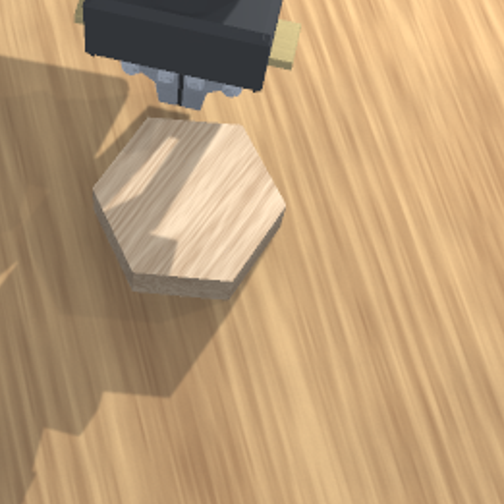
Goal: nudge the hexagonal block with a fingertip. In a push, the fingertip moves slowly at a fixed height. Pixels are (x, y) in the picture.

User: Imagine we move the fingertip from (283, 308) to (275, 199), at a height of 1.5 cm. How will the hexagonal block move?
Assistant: It slides, and turns counterclockwise by about 25° (seen from above).
